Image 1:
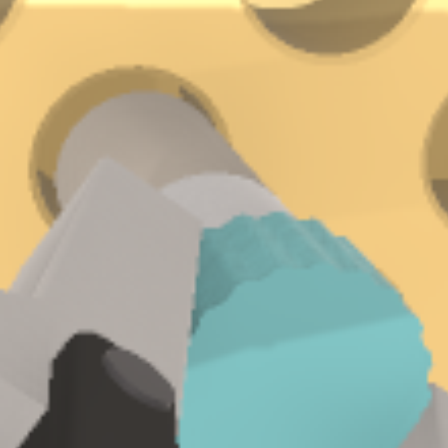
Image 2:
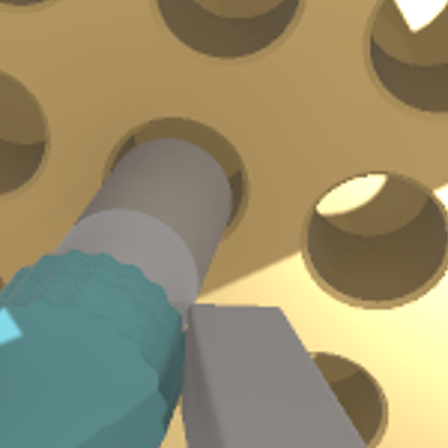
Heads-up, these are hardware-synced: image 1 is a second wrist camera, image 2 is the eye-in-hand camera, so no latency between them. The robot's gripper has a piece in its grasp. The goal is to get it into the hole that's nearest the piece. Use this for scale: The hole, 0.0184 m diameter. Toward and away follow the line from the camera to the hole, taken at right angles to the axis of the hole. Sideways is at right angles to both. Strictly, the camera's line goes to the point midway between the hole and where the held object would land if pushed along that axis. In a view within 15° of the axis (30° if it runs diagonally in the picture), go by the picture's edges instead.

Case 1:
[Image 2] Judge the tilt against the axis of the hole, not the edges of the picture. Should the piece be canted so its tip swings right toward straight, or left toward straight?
Left
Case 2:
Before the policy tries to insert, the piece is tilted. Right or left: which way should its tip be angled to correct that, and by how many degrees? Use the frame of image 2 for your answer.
Left, 4 degrees
